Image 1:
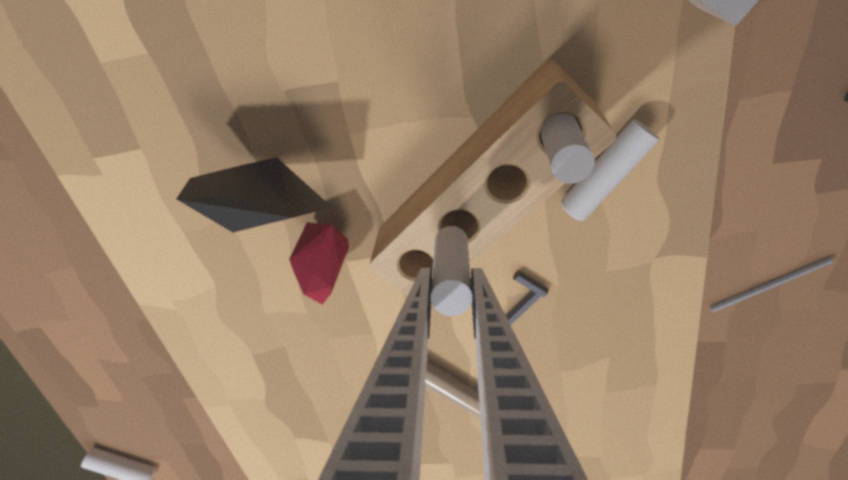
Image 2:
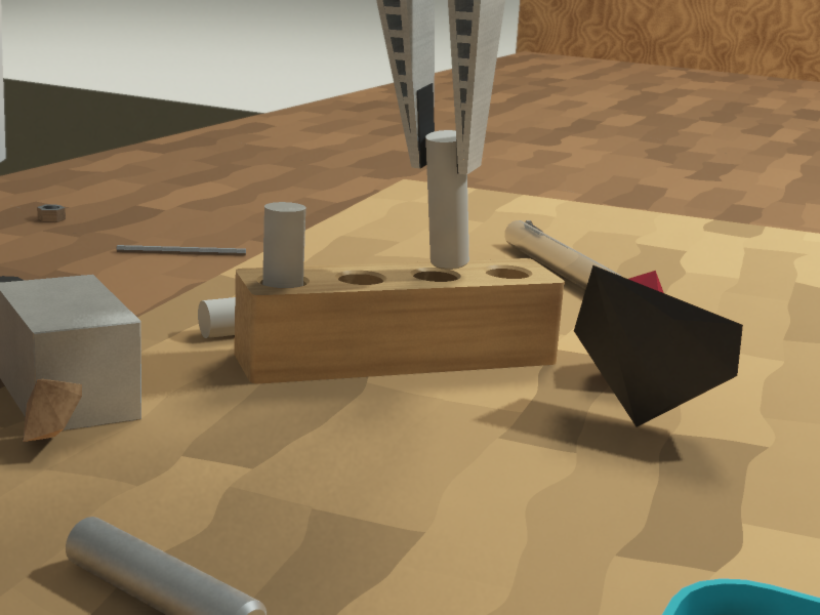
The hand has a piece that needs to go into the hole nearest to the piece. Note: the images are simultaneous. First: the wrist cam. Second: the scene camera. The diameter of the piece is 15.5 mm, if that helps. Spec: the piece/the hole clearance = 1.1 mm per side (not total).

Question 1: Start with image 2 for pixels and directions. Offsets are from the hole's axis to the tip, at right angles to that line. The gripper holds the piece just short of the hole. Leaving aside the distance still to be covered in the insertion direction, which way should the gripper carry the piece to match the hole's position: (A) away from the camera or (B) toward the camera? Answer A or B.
B
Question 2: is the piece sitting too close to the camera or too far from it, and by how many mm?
too far from the camera, 2.6 mm
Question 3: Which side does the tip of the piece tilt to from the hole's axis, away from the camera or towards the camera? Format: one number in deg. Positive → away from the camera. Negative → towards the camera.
7
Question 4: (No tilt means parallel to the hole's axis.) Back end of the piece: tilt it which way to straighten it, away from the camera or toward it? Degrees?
Away from the camera, 7°
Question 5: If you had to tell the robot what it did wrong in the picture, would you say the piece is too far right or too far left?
I'd say it's too far right.
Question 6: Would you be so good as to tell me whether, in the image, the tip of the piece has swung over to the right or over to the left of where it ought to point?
It has swung 5° over to the right.
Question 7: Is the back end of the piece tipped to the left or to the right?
left
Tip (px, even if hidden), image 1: [451, 240]
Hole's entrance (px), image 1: [459, 227]
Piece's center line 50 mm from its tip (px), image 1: [451, 295]
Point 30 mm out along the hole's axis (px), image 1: [458, 264]
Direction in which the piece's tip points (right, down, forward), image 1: [0.05, -0.41, 0.91]
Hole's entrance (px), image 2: [435, 274]
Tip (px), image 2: [449, 262]
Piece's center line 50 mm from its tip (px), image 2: [446, 141]
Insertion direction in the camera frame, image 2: [-0.06, 0.95, 0.30]
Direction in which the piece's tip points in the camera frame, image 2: [0.04, 0.91, 0.42]
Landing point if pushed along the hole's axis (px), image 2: [449, 273]
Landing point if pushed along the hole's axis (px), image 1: [451, 235]
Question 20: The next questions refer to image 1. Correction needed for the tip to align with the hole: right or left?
Right
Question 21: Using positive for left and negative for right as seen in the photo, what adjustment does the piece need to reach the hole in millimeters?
-3.5 mm
